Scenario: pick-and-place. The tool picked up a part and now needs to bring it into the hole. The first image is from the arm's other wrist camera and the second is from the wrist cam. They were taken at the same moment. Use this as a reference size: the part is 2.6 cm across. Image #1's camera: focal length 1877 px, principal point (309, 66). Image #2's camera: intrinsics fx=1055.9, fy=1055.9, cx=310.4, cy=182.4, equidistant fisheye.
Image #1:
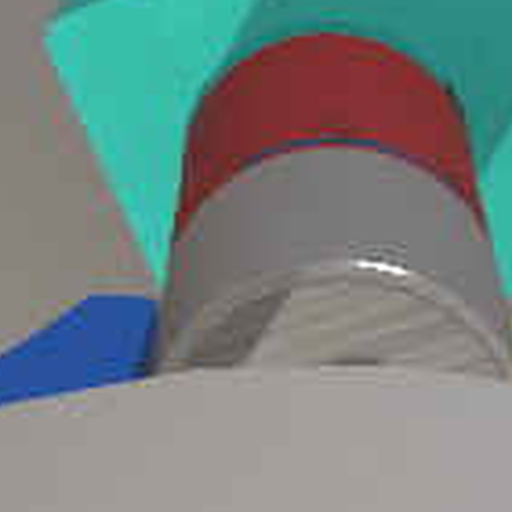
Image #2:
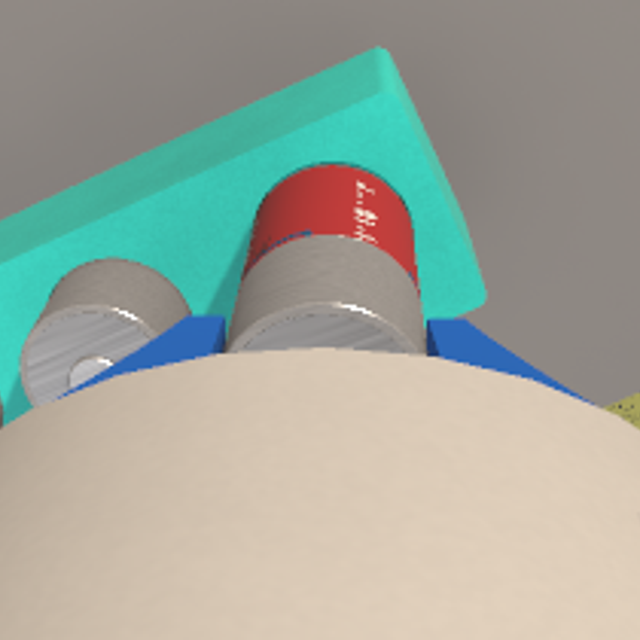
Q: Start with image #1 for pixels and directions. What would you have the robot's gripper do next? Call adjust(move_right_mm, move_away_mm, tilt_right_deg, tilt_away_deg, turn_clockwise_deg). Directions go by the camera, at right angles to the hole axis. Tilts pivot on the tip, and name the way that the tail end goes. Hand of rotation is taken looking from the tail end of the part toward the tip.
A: adjust(0.0, -0.3, -1, 0, 0)
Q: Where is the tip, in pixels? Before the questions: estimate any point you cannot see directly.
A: (326, 168)
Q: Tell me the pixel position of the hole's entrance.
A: (327, 160)
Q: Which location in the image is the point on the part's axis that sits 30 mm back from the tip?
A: (332, 312)
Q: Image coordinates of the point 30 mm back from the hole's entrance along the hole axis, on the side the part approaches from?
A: (327, 303)
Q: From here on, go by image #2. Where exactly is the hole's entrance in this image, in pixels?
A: (332, 238)
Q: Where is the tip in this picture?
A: (332, 240)
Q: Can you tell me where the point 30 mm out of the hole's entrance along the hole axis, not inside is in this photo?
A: (330, 320)
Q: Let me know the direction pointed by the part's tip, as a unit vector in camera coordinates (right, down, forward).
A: [0.04, -0.33, 0.94]
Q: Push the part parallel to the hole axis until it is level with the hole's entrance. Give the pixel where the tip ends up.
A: (332, 236)
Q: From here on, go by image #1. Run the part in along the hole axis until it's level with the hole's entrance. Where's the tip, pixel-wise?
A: (326, 163)
